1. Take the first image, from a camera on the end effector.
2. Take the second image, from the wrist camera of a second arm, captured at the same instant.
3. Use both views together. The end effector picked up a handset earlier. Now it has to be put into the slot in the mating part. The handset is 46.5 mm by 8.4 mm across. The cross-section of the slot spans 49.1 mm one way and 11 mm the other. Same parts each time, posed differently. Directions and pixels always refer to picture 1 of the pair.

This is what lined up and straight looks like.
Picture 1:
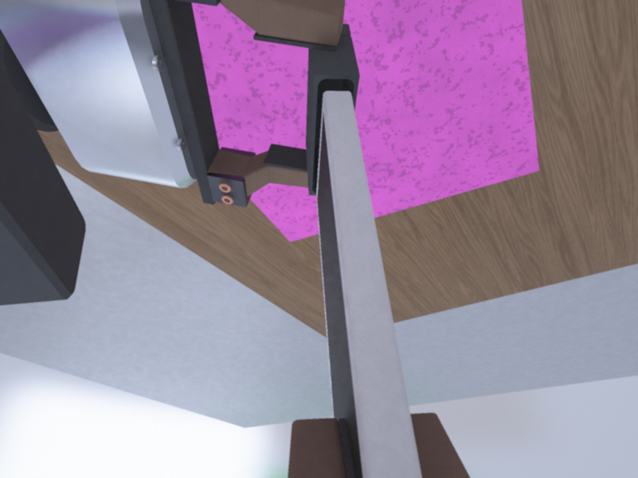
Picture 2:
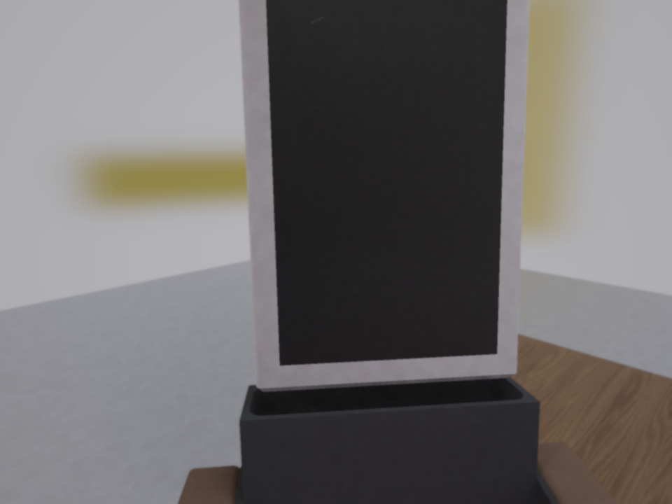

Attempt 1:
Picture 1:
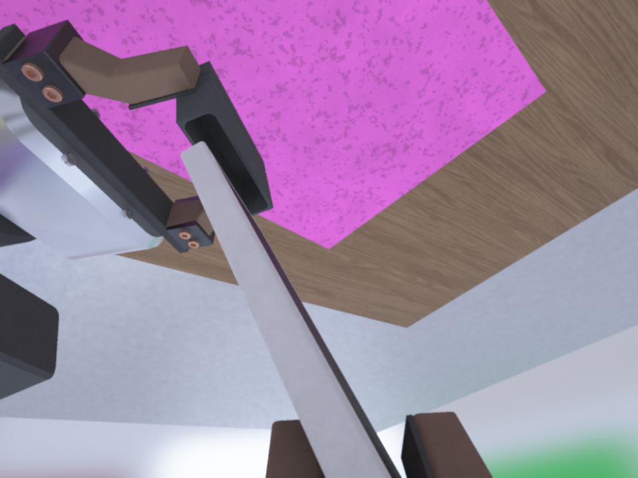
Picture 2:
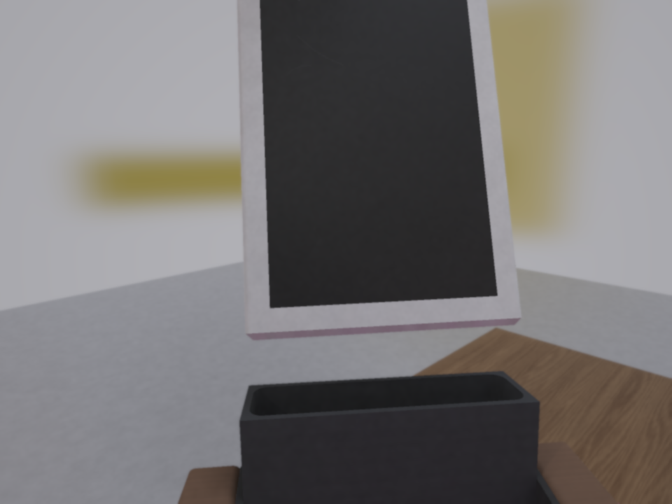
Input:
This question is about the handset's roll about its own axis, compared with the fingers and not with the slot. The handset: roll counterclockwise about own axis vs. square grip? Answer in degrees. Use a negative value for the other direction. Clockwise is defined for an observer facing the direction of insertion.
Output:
20

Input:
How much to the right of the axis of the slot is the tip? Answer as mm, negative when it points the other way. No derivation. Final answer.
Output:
-3.3

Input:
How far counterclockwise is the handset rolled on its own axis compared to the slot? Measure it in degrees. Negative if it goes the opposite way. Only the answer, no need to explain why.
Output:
-1

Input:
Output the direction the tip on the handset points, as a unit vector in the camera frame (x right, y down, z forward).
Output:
[-0.44, -0.63, 0.64]

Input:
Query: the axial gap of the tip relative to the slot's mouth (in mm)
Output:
12.8 mm

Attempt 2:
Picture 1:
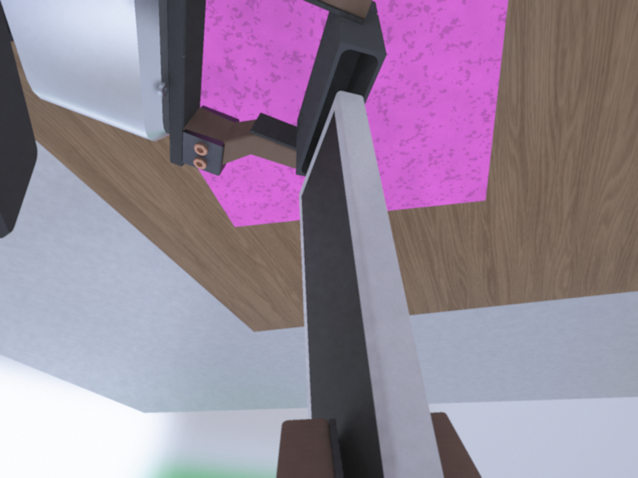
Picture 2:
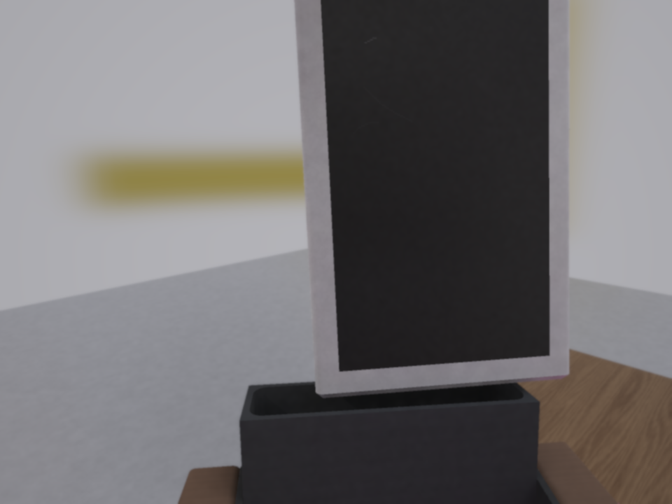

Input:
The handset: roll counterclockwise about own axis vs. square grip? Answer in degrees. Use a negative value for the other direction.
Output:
-14

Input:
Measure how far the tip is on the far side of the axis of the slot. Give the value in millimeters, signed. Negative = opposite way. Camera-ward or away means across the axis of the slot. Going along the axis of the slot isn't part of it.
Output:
9.9

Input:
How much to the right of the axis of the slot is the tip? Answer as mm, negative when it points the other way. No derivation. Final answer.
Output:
-3.0

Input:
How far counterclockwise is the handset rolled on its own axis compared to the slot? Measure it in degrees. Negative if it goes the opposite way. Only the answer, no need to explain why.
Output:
-1

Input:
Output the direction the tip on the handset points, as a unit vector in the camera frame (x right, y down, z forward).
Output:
[-0.06, -0.80, 0.59]

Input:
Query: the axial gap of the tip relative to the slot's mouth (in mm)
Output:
1.4 mm

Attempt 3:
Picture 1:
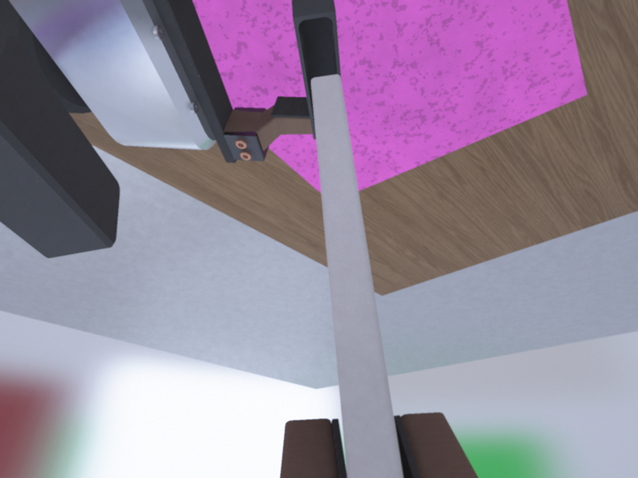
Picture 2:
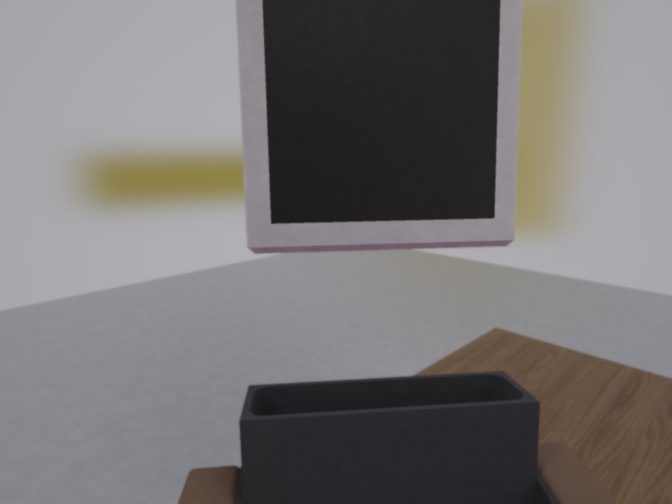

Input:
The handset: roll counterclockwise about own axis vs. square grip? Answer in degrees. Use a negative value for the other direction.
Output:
10

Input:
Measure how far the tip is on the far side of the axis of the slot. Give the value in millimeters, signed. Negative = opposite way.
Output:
-0.6

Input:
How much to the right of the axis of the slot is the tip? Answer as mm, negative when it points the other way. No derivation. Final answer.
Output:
1.1

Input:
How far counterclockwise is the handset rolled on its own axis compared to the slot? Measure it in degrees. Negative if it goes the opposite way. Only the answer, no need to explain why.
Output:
0

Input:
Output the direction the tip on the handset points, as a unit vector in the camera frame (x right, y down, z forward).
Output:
[-0.07, -0.84, 0.53]

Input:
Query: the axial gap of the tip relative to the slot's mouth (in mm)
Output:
26.9 mm
